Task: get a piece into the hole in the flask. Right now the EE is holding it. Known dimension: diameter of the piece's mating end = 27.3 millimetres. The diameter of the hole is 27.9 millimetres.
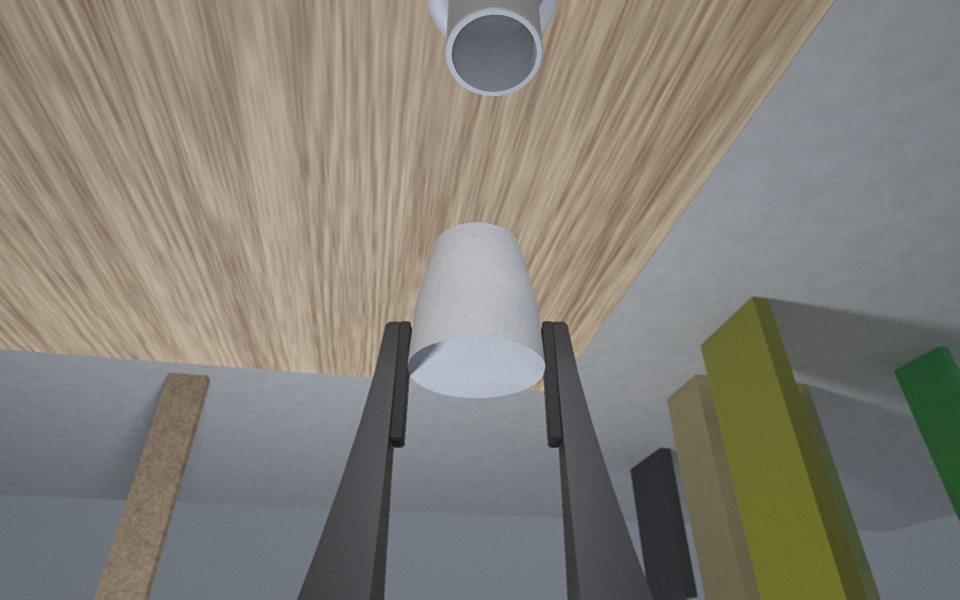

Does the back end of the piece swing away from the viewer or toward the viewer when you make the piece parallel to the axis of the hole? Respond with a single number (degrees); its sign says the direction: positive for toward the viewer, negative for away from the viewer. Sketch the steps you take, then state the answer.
If it were straight, the piece would be seen about 52° from end-on
It's seen about 52° from end-on
Its back end leans 52 - 52 = 0°
So: 0
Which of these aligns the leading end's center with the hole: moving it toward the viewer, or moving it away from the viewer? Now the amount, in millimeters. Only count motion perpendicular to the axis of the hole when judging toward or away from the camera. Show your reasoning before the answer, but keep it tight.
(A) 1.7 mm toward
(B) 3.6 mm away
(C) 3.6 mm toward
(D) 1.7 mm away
Leading end at [476, 250], hole at [494, 55]
Gap along the axis ≈ 83.4 mm
Pushed straight in, it lands at [477, 45]
Its miss has a component of 10.2 px toward the viewer
Scale that way ≈ 2.82 px/mm
Offset = 10.2 / 2.82 = 3.6 mm
So: B
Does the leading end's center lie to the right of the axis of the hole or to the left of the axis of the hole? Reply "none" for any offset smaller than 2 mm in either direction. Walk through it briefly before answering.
Leading end at [476, 250], hole at [494, 55]
Gap along the axis ≈ 83.4 mm
Pushed straight in, it lands at [477, 45]
Its miss has a component of 16.5 px to the left
Scale that way ≈ 3.09 px/mm
Offset = 16.5 / 3.09 = 5.3 mm
So: left
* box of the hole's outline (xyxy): [451, 14, 536, 91]
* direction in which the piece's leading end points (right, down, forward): [0.00, -0.84, 0.54]
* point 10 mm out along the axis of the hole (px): [494, 74]
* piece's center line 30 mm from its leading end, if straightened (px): [476, 362]
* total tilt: 0 degrees
